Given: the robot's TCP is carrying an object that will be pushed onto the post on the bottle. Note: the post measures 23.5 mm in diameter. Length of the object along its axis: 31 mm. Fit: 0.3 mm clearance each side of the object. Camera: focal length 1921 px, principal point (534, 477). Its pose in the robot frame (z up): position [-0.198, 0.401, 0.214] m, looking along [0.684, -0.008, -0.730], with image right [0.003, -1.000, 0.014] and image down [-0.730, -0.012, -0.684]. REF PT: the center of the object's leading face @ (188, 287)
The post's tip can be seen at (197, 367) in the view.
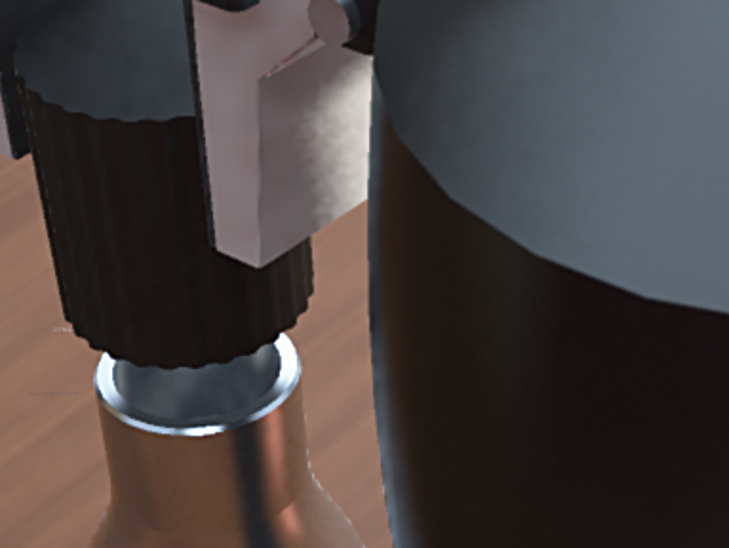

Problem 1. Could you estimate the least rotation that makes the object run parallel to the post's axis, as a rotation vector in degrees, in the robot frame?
[0, 4, 0]
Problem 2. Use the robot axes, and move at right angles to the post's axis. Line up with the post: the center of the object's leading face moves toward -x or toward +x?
-x
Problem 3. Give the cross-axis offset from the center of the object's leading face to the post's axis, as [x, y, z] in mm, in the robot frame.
[-1.2, -0.1, 0.1]
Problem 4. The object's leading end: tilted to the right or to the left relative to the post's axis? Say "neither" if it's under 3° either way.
neither
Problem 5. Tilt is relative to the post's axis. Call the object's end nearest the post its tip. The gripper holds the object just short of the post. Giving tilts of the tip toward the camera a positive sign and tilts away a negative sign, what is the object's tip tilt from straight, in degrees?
-4°
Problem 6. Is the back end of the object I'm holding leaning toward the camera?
Yes.
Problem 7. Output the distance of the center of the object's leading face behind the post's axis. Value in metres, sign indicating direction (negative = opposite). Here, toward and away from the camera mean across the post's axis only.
+0.0012
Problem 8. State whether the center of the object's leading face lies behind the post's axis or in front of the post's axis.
behind
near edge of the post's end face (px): (204, 427)
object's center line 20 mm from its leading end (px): (167, 137)
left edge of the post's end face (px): (97, 378)
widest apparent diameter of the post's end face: 199 px
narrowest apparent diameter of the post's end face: 117 px
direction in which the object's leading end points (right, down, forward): [-0.02, 0.72, 0.70]
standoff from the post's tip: 0.0101 m
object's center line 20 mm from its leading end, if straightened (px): (169, 130)
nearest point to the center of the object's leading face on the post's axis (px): (188, 294)
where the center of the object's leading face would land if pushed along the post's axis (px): (197, 360)
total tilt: 4°
